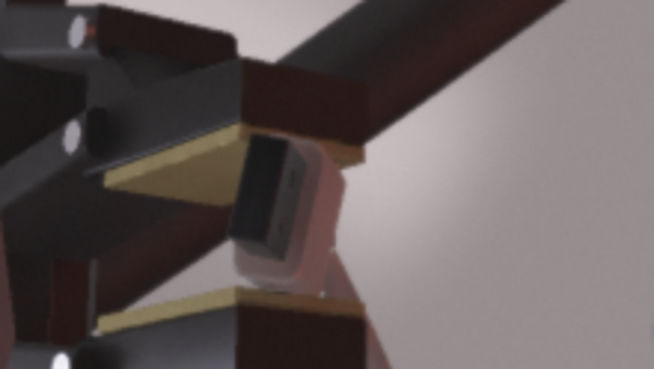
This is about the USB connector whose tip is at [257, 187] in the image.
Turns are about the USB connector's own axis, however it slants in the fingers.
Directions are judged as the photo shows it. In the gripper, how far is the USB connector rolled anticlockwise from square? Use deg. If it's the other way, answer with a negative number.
-12
